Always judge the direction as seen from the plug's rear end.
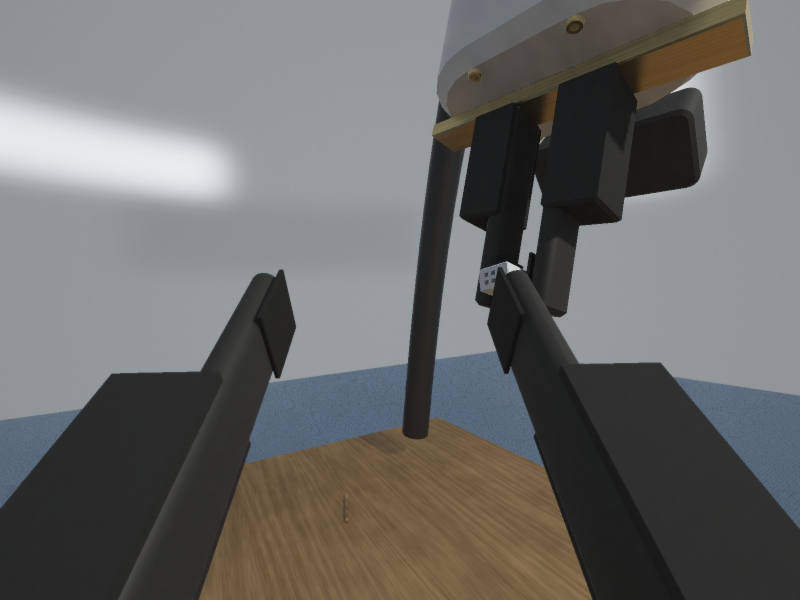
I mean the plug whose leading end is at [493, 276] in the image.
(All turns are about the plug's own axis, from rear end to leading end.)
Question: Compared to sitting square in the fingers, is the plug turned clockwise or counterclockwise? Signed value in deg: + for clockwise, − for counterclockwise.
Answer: +15.4
